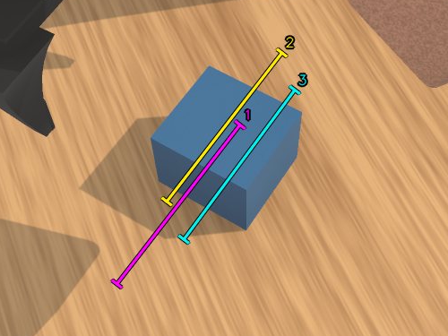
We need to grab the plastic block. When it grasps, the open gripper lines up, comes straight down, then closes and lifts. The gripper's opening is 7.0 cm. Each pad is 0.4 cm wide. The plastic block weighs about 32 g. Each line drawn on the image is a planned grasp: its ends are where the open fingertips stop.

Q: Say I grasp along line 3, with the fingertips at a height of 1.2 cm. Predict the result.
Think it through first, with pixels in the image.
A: Open fingertips: (183, 239) and (294, 89)
Way in: clear.
The fingers overlap it by 1.6 cm from their tips.
Width at the pads: 3.3 cm
Once gripped, the pads press on it head-on.
Weight: about 32 g
Center of mass: (227, 148), 0.6 cm horizontally from the middle of where it's gripped
The pads can hold that.
Answer: It's held firmly, and lifts cleanly.
